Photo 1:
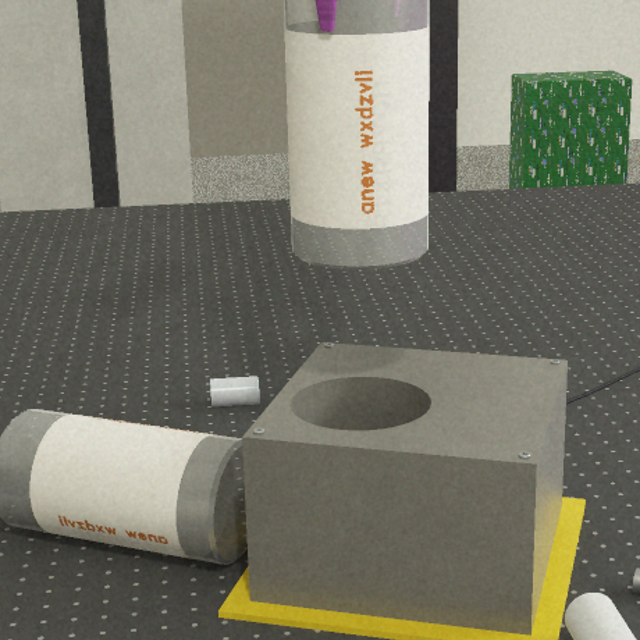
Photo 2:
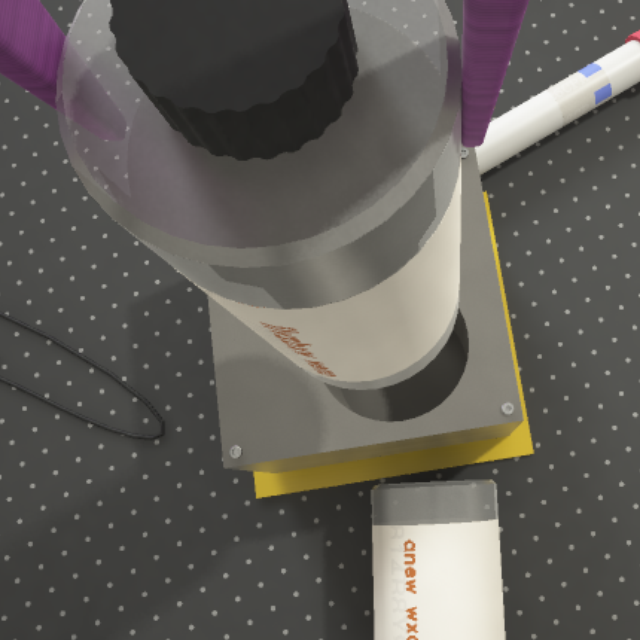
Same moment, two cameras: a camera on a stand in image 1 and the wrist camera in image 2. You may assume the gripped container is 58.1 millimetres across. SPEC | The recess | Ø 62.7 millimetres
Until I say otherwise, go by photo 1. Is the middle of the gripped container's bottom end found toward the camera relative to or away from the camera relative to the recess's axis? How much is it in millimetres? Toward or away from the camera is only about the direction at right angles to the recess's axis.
away, 1.7 mm

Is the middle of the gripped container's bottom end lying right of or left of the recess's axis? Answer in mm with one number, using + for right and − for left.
+0.9

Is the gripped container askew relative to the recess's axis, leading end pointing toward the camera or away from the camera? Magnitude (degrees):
0°
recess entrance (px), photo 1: [360, 402]
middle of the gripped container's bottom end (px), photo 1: [360, 251]
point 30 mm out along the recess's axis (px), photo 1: [359, 338]
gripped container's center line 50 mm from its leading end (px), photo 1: [358, 135]
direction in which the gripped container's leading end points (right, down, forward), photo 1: [0.01, 0.94, 0.33]
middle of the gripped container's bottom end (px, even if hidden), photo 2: [365, 297]
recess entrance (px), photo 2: [392, 344]
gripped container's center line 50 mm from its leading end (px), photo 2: [337, 239]
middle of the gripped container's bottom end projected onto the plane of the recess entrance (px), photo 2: [387, 344]
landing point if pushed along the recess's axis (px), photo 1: [362, 400]

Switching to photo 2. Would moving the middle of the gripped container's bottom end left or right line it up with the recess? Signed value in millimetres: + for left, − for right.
-1.9

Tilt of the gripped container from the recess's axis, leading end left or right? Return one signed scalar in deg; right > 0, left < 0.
0
